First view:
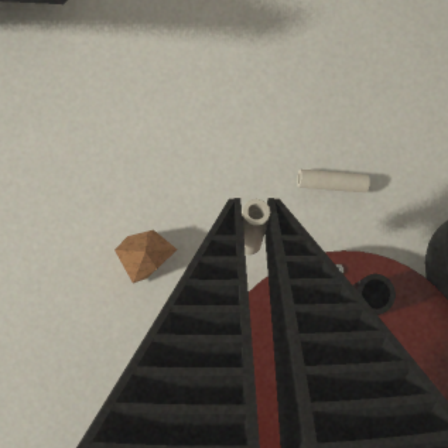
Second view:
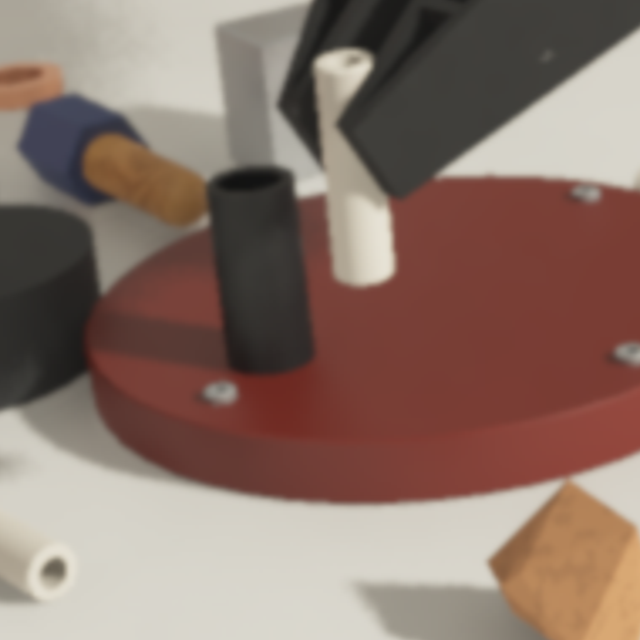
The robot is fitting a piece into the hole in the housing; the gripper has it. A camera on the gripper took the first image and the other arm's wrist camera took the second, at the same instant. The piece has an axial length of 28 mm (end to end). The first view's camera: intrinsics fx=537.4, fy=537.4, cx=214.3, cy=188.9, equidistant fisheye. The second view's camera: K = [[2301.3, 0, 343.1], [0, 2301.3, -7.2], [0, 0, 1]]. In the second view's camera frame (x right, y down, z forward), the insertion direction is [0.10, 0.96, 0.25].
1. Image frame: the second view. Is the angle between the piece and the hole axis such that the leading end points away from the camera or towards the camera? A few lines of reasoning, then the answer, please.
Leading end at x=363, y=271
20 mm back along its center line: x=350, y=123
If it were straight, that would be at x=347, y=120
The difference has a component of 3.4 px towards the camera
At about 2.5 px/mm, that's 3.4 / 2.5 = 1.4 mm
Its rear end leans asin(1.4 / 20) = 4° that way, so its leading end points away from the camera
So: away

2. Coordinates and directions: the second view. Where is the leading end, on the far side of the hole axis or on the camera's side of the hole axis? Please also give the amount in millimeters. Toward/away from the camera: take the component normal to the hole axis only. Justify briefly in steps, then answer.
The second view: leading end at x=363, y=271, hole at x=249, y=180
The first view: leading end at x=249, y=243, hole at x=376, y=293
Let g be the gap along the axis, d the offset away from the second view's camera, and s the offset to the right in the second view
s ≈ 13.7 mm
In the second view it looks -13.1 mm out along the axis: 0.95 g + 0.33 d - 0.01 s = -13.1
In the first view it looks -31.1 mm across the axis (down is positive): 0.9 d + 0.44 s = -31.1
Solving: g = 0.7 mm, d = -41.3 mm
So: 41.3 mm to the camera's side

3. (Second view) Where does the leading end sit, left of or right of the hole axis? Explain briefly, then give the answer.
Leading end at x=363, y=271, hole at x=249, y=180
Gap along the axis ≈ 0.4 mm
Pushed straight in, it lands at x=364, y=274
Its miss has a component of 102.1 px right
Scale that way ≈ 7.44 px/mm
Offset = 102.1 / 7.44 = 13.7 mm
So: right

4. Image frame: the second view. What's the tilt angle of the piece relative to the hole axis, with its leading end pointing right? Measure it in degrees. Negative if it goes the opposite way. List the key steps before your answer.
Leading end at x=363, y=271
20 mm back along its center line: x=350, y=123
If it were straight, that would be at x=347, y=120
The difference has a component of 2.6 px right
At about 8.11 px/mm, that's 2.6 / 8.11 = 0.3 mm
Its rear end leans asin(0.3 / 20) = 1° that way, so its leading end points left
So: -1
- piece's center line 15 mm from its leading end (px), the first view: x=252, y=228
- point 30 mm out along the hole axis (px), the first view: x=415, y=273
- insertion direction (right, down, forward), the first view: [-0.06, 0.36, 0.93]
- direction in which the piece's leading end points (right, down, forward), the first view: [0.00, 0.39, 0.92]
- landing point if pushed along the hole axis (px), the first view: x=249, y=243
